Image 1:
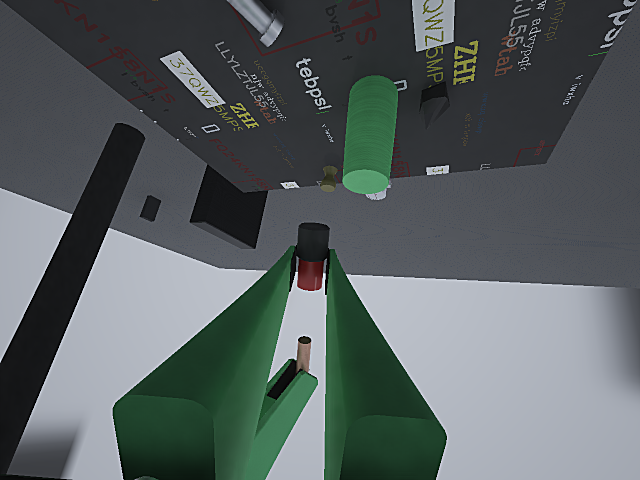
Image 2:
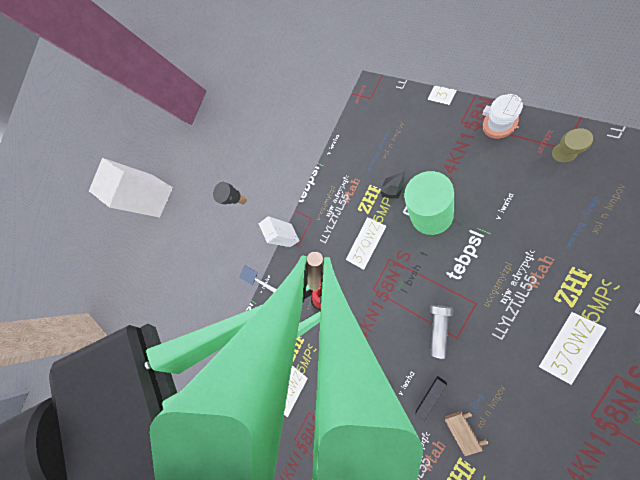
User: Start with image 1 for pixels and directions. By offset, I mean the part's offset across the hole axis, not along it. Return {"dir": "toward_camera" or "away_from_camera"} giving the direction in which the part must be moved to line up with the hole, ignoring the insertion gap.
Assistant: {"dir": "away_from_camera"}
